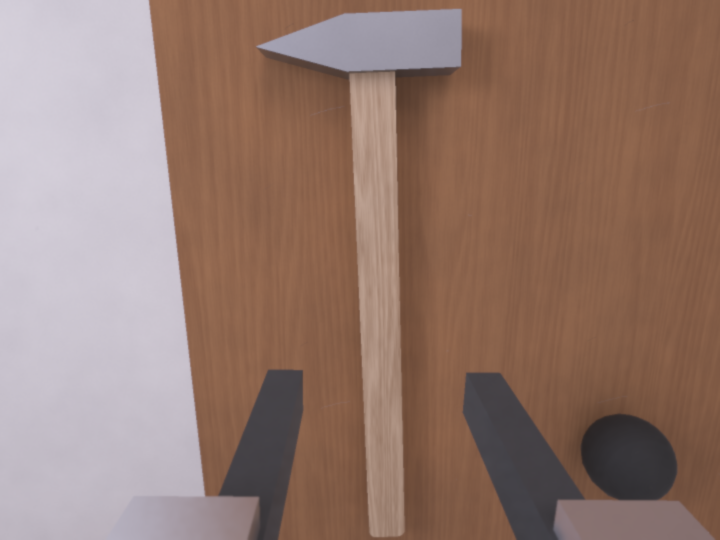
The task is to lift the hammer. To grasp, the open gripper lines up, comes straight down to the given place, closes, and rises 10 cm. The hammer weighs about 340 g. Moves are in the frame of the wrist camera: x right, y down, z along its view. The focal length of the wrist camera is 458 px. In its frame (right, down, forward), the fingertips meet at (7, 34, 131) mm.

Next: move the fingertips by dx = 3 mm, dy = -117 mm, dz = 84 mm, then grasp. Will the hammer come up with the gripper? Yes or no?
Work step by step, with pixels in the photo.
Open fingertips: (332, 92) and (430, 94)
Their height above the table: 11 mm
Way in: clear.
The fingers overlap it by 6 mm from their tips.
Width at the pads: 20 mm
Once gripped, the pads press on it head-on.
Weight: about 340 g
Center of mass: (377, 98), 3 mm horizontally from the middle of where it's gripped
The pads can hold that.
Answer: Yes
